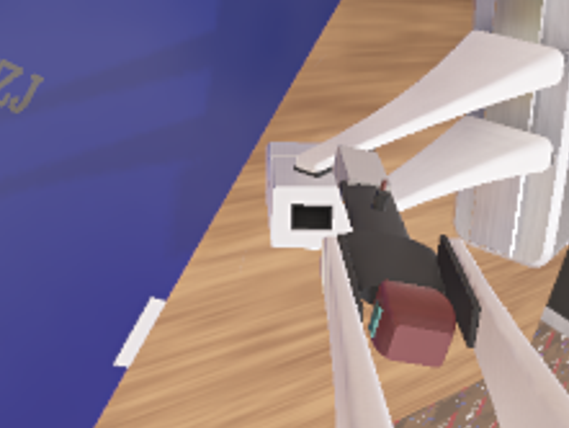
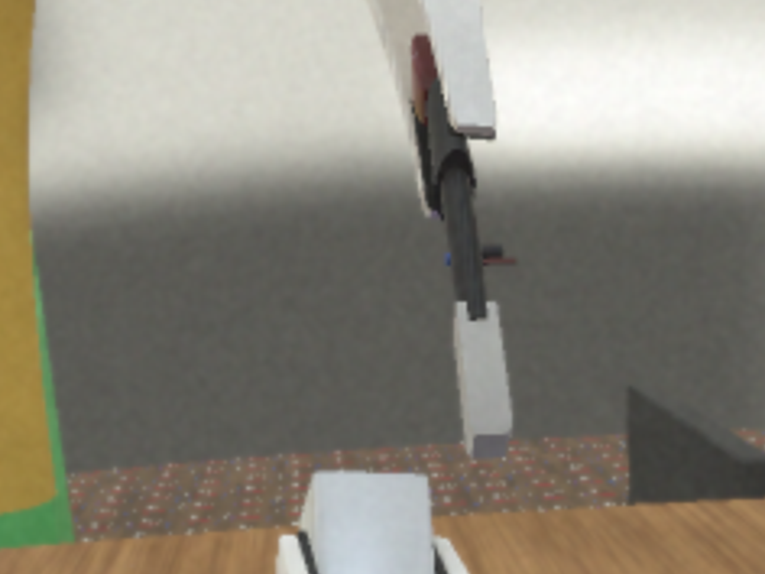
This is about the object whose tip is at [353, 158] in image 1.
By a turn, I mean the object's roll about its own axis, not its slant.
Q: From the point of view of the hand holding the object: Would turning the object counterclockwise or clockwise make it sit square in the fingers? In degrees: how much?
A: counterclockwise, 10°
